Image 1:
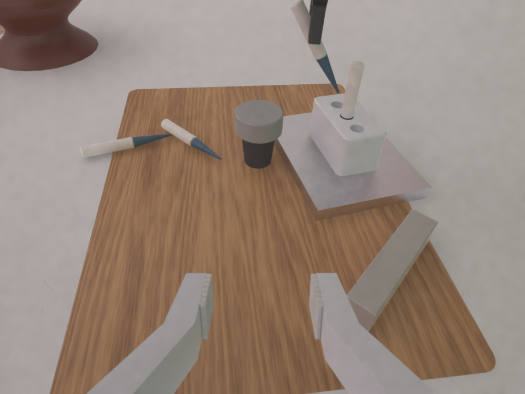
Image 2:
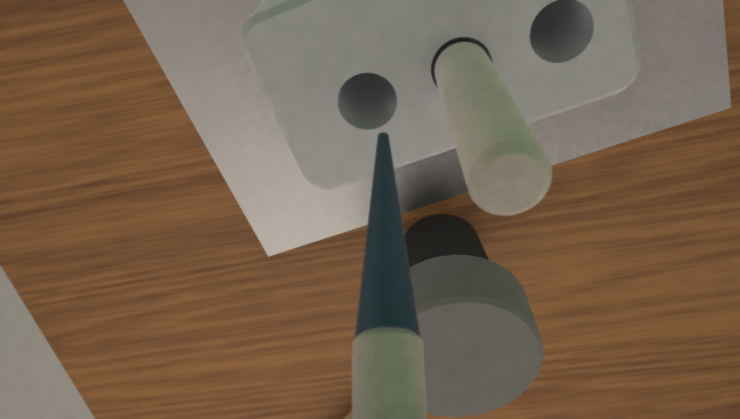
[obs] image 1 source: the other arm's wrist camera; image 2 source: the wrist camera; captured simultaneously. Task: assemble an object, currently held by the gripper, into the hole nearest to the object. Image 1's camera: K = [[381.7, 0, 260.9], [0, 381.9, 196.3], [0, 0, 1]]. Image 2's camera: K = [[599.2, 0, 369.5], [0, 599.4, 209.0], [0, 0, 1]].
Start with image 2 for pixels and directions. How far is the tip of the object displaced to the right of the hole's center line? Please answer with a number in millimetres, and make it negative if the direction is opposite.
2.5
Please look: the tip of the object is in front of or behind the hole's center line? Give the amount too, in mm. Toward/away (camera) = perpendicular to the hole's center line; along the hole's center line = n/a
behind, 1.3 mm
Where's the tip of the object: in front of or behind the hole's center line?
behind
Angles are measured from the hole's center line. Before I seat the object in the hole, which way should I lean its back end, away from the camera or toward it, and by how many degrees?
Toward the camera, by 31 degrees.
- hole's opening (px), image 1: (337, 104)
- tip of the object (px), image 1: (338, 92)
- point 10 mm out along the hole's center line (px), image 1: (339, 93)
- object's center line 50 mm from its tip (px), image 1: (310, 32)
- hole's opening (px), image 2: (367, 101)
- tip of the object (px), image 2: (383, 135)
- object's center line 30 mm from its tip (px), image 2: (387, 323)
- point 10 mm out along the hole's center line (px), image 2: (367, 124)
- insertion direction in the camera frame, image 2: [0.00, -0.51, 0.86]
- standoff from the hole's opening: 11.5 mm
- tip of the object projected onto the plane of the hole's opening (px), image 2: (381, 108)
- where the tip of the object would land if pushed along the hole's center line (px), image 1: (335, 106)
